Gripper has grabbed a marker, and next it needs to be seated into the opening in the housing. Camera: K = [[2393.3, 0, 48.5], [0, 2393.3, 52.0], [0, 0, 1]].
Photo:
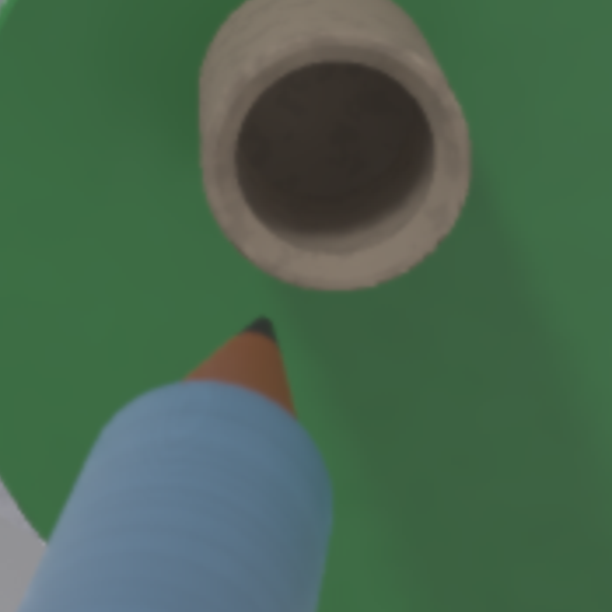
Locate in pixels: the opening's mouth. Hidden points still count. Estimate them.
(336, 163)

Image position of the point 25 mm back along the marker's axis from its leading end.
(231, 424)

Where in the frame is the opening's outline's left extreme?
(237, 181)

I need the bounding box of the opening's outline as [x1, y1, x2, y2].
[235, 65, 437, 260]

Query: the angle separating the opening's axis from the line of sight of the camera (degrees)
15.0

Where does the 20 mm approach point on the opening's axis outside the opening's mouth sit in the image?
(351, 221)

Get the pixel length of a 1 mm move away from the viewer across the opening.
10.2

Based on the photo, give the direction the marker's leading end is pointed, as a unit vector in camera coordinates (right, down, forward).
[0.18, -0.20, 0.96]

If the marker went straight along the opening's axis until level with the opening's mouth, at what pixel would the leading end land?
(256, 271)

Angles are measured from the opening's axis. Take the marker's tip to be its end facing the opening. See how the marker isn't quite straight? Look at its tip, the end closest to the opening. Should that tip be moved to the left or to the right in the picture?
Left

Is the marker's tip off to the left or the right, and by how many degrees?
The right, 7.6°

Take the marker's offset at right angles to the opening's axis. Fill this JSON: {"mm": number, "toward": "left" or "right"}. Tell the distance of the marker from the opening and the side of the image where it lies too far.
{"mm": 9, "toward": "left"}

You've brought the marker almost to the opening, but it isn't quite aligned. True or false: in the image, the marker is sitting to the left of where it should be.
True

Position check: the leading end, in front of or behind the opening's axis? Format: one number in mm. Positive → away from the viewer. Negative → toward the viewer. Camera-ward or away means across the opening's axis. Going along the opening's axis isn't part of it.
9

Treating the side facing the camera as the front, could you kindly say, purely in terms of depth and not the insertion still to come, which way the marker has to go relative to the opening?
Toward the front

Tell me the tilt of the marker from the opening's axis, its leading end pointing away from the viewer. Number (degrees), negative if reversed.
1.7

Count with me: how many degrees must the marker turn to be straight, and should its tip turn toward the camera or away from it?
1.7 degrees, toward the camera.
